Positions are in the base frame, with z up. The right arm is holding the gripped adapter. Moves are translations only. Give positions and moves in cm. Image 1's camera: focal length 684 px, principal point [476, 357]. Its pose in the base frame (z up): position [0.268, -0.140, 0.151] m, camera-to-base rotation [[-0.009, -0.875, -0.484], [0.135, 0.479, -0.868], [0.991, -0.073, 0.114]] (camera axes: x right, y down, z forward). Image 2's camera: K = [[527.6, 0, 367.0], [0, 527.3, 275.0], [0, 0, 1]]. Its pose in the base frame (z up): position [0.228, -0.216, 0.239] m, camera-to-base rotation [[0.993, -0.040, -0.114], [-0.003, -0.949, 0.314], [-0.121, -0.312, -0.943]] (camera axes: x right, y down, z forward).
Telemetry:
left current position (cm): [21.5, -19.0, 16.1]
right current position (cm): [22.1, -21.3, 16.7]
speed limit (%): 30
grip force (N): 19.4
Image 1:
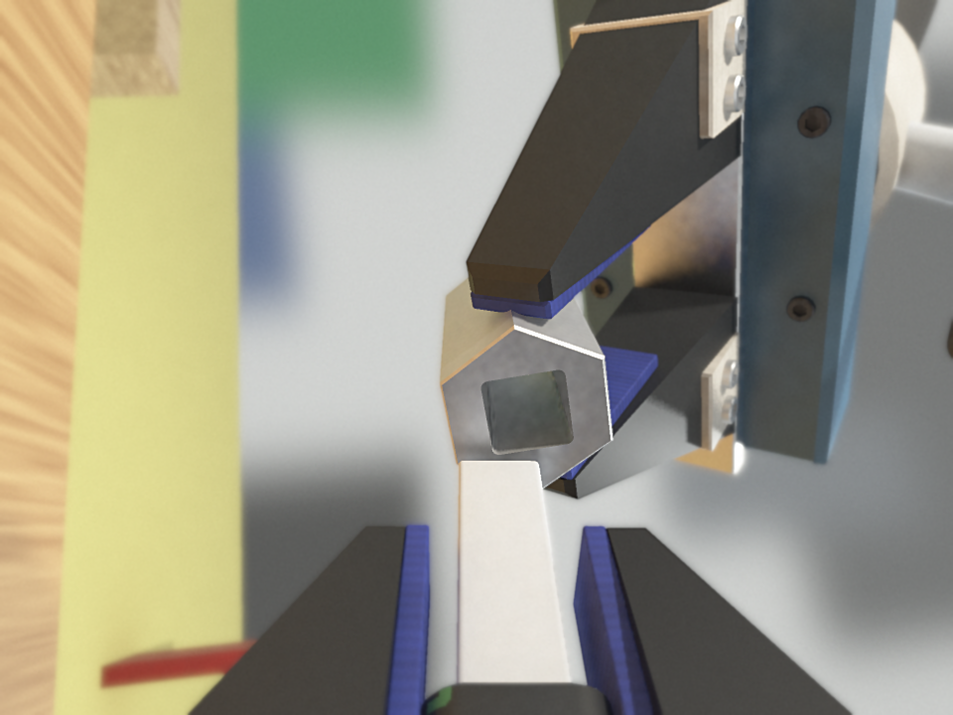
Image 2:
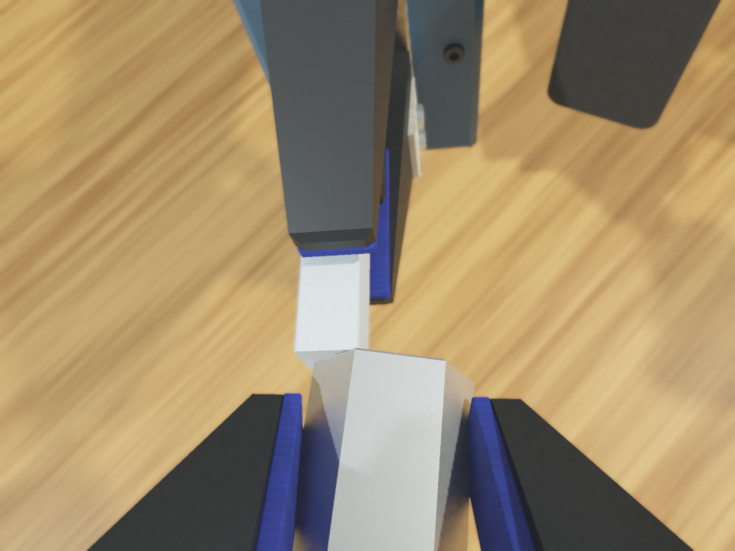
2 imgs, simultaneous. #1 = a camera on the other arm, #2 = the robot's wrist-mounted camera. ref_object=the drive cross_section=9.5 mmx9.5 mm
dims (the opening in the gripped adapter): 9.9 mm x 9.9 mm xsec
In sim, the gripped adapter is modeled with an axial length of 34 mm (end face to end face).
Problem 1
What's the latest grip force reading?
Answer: 19.4 N

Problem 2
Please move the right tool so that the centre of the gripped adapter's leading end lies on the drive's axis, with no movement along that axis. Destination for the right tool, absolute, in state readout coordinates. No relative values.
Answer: [21.2, -21.3, 16.3]
